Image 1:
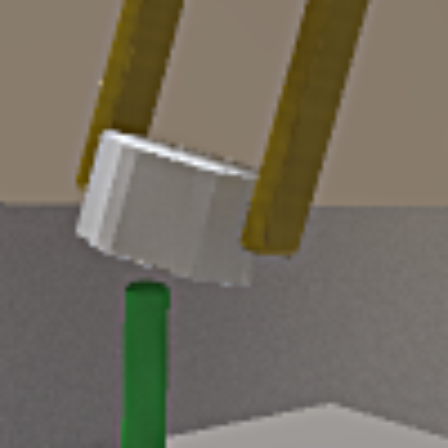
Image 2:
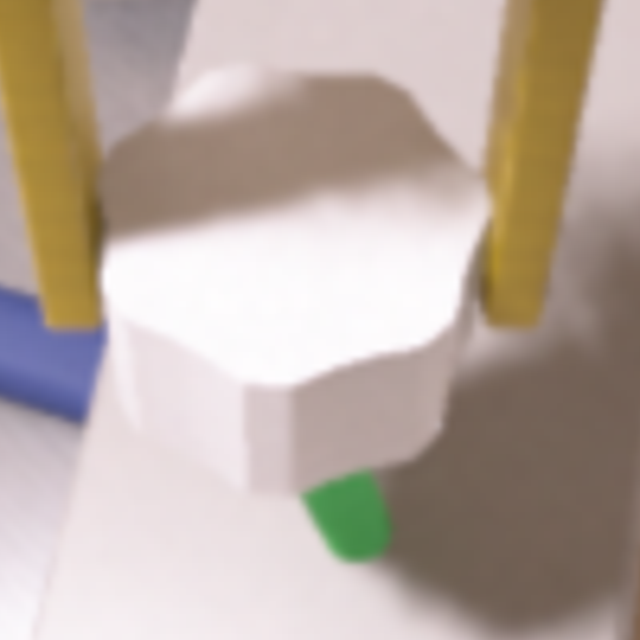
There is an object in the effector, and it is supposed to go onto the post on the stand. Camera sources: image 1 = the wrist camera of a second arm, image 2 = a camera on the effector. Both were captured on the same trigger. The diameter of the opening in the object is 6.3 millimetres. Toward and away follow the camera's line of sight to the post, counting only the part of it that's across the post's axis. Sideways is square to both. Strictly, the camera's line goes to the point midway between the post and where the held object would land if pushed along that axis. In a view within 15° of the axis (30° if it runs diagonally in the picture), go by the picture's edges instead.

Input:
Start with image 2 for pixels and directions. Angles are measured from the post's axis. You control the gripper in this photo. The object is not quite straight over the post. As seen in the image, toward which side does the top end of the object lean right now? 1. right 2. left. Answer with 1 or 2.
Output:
1
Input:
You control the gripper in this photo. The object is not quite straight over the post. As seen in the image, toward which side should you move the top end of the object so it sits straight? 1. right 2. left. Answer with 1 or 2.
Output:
2
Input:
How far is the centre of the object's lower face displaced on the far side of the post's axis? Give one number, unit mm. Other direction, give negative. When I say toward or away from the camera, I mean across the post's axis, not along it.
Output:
3
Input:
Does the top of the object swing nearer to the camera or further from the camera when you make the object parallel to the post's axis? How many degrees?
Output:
nearer, 5°
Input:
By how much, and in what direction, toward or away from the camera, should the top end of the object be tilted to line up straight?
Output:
5° toward the camera
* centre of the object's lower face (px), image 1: (164, 258)
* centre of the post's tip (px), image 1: (147, 283)
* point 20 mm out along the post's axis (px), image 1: (151, 136)
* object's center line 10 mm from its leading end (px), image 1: (184, 187)
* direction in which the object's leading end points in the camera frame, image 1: [-0.26, 0.96, 0.12]
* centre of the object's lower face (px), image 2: (289, 336)
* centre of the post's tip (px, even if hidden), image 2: (294, 398)
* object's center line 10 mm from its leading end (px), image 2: (289, 252)
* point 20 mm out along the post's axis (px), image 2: (236, 279)
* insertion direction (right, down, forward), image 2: [0.17, 0.42, 0.89]
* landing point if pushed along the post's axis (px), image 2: (297, 353)
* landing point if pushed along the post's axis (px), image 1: (164, 280)
